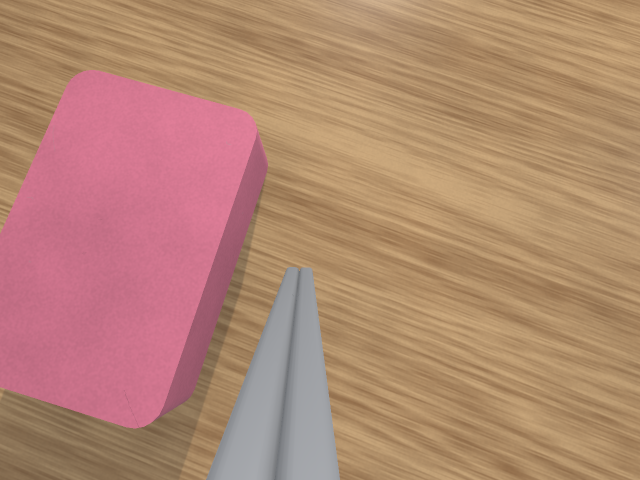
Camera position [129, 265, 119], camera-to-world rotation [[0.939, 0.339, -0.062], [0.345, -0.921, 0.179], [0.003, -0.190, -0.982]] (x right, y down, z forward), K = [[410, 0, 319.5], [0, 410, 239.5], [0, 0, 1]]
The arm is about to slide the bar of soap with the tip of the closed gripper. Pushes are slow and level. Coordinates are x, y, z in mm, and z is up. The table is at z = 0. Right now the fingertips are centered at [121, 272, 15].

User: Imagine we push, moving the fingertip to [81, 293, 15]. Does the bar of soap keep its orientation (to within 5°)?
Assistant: No.
